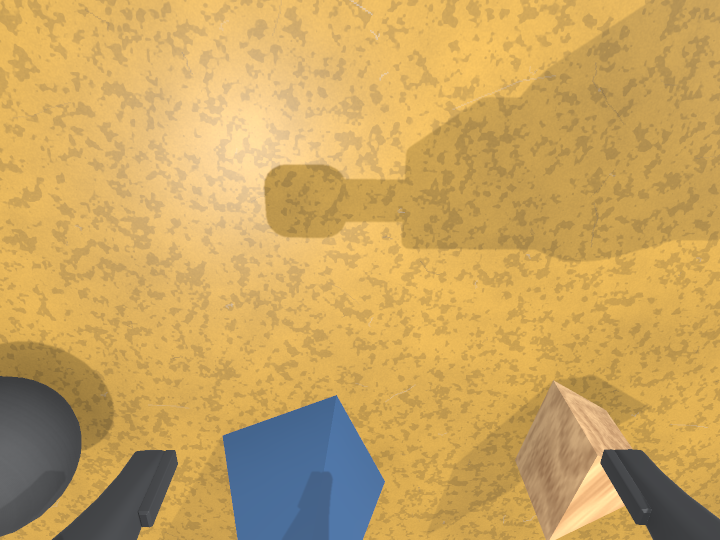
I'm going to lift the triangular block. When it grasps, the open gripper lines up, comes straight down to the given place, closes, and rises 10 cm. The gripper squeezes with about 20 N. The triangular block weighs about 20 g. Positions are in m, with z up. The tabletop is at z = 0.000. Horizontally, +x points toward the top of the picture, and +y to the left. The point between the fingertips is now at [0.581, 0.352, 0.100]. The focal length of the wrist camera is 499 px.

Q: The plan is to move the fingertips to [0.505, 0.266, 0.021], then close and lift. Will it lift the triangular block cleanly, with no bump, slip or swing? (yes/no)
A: yes

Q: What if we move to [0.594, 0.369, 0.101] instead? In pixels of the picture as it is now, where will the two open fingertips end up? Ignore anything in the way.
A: [77, 412] and [530, 412]

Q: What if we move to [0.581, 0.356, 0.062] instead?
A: [205, 352] and [525, 353]

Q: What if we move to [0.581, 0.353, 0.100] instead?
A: [170, 455] and [593, 454]

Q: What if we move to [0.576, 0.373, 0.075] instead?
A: [130, 400] and [477, 400]

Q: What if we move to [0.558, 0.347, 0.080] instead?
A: [231, 462] and [568, 462]

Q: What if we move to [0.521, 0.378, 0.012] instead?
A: [202, 406] and [417, 406]
